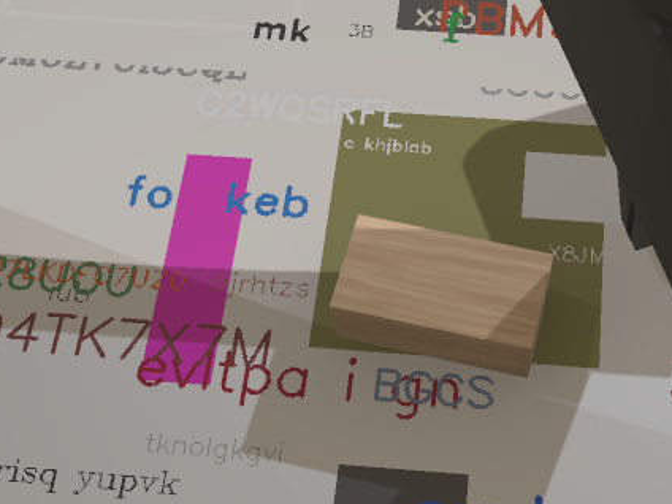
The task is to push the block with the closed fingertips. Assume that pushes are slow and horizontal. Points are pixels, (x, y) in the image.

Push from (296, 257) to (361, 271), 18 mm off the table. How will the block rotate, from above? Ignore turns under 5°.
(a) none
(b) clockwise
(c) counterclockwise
a
